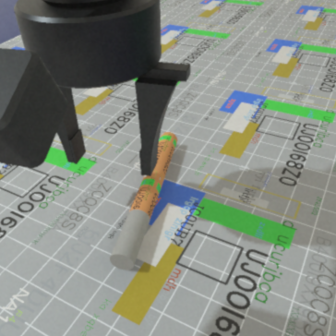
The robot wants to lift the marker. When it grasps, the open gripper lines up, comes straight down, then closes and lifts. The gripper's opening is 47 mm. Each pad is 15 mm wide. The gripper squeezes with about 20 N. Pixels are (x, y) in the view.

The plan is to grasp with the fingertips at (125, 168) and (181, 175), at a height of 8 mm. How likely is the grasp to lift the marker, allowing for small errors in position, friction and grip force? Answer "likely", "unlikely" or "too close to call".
too close to call
